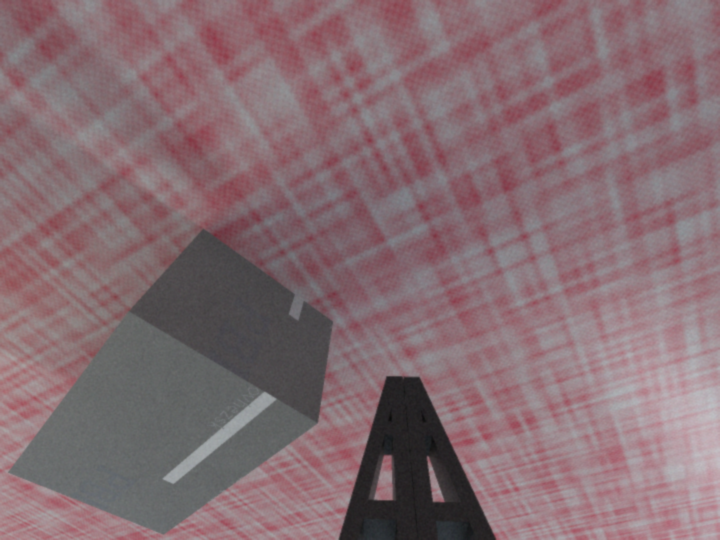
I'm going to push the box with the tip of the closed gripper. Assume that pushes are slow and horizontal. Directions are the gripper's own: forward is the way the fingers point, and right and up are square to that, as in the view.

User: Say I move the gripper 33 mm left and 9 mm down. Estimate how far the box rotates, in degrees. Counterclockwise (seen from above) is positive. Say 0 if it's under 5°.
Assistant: 0

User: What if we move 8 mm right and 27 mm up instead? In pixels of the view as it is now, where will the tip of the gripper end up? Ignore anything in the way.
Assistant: (443, 304)

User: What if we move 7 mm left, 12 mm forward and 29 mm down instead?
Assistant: (376, 416)

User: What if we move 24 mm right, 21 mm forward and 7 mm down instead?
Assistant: (471, 351)

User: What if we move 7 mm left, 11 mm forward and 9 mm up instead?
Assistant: (377, 331)
